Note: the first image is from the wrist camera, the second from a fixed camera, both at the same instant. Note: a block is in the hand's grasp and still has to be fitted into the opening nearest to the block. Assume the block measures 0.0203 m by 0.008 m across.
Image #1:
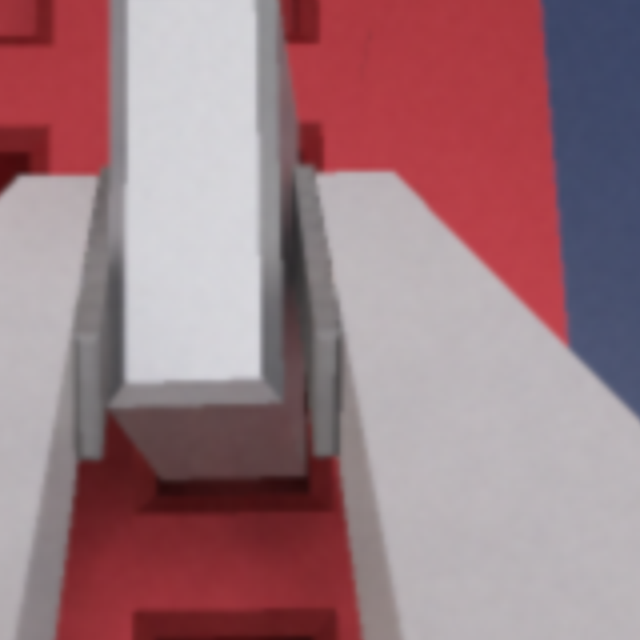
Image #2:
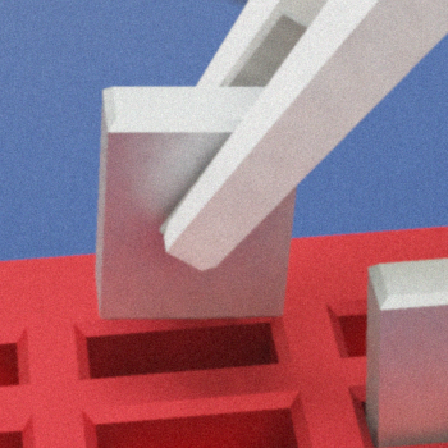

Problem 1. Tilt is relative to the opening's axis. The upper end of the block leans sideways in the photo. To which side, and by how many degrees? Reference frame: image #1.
Left, 5°
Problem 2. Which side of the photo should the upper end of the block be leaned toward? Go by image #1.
The right.
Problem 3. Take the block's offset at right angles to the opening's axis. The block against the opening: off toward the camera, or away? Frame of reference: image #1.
toward the camera
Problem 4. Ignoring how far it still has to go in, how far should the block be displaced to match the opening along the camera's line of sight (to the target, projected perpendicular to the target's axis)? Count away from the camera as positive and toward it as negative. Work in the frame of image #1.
+0.9 mm
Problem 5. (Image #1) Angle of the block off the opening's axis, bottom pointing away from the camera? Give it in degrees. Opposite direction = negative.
5
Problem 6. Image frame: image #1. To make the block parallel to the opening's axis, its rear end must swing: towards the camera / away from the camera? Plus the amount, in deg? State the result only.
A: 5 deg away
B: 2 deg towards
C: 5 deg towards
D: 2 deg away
A
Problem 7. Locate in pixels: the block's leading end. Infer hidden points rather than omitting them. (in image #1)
(233, 299)
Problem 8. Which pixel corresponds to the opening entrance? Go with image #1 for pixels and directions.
(231, 310)
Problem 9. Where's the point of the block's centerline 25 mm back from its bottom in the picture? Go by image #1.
(194, 188)
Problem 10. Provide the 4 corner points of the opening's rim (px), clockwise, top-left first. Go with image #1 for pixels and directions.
(157, 143), (302, 142), (311, 489), (155, 491)
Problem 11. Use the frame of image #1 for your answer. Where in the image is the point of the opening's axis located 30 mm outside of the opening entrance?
(236, 129)
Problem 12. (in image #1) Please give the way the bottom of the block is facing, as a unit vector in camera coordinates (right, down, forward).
[0.05, 0.38, 0.93]
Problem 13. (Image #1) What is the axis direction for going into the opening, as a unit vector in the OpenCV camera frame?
[-0.03, 0.45, 0.89]
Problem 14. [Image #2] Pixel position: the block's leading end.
(187, 301)
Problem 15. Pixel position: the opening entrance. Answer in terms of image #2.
(181, 342)
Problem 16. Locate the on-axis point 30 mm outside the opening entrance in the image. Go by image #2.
(171, 108)
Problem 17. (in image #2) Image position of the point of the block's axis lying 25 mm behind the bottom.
(201, 113)
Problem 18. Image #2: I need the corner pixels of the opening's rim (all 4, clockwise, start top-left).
(85, 327), (269, 312), (279, 356), (89, 372)
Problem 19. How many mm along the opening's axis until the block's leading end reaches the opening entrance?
5.4 mm
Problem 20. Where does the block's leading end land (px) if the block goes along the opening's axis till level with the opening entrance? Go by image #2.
(189, 341)
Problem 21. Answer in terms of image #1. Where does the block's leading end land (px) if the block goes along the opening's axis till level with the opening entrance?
(232, 325)
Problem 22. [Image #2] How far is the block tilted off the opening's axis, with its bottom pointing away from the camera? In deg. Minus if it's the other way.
4
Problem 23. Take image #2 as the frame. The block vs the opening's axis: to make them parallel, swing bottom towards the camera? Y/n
yes
